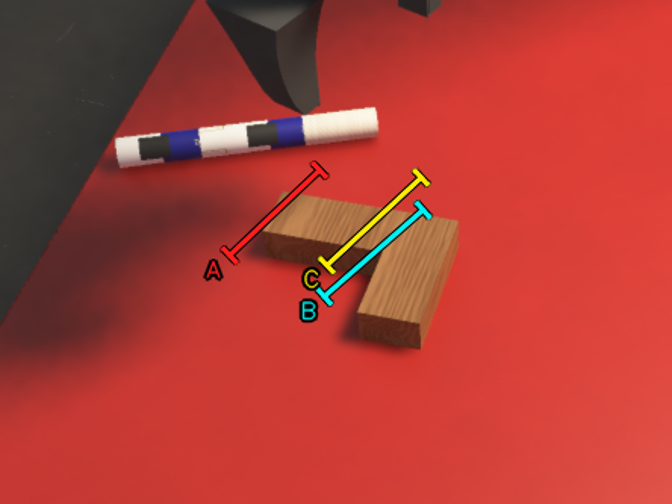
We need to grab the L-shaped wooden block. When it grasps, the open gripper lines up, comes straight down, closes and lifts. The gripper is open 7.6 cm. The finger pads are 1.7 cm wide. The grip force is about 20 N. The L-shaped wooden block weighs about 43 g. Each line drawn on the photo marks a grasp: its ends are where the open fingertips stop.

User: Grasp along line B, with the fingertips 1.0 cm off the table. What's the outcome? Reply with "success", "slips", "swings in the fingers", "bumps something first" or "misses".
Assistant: success
